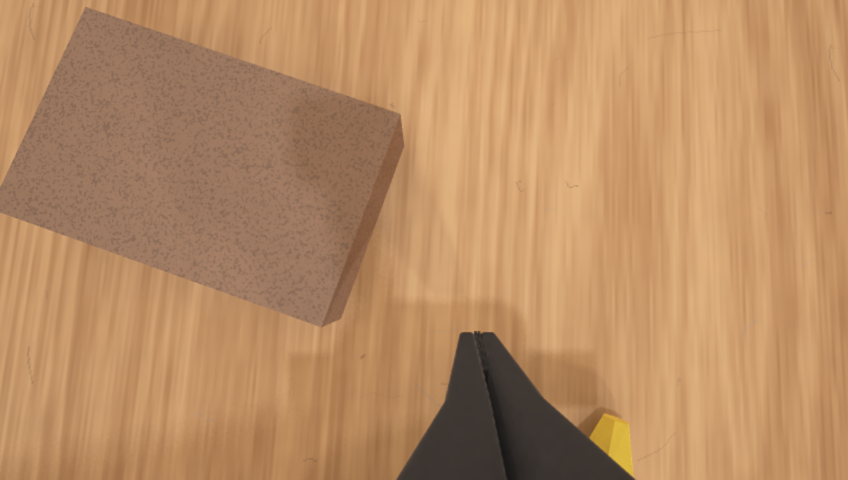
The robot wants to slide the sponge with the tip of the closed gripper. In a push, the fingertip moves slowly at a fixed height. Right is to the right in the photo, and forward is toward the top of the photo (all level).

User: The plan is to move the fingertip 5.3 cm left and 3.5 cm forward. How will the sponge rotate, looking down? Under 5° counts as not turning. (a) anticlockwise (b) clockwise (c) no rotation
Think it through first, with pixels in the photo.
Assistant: The push goes from (476, 342) to (327, 240).
In the photo, it goes mostly left.
The center of mass is at (222, 173). Projected to the push's height, it's at (226, 176).
The push's line passes through the center of mass.
Pushing left, through the center of mass, slides it with almost no turn.
Answer: c

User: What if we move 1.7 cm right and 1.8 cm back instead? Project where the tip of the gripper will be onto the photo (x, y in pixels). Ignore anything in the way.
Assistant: (526, 395)

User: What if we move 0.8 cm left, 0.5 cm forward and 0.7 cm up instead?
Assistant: (453, 331)
